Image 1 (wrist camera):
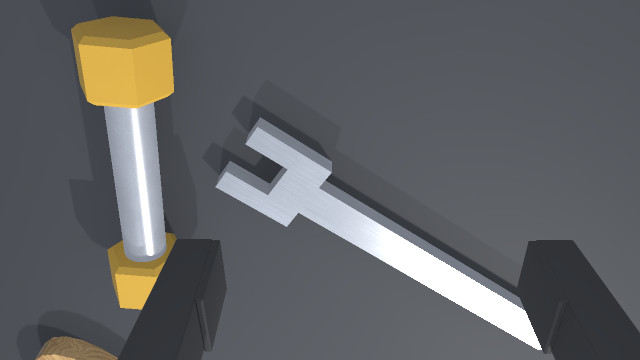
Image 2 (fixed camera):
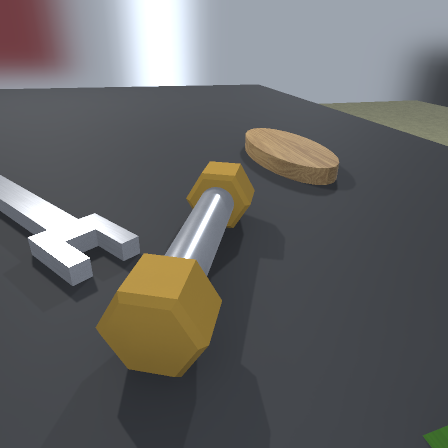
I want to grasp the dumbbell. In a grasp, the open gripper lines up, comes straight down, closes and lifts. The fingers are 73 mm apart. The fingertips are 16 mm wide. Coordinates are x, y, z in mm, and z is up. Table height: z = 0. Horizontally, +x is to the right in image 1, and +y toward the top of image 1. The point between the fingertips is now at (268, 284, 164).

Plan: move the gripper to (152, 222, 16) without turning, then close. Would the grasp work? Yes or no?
Yes
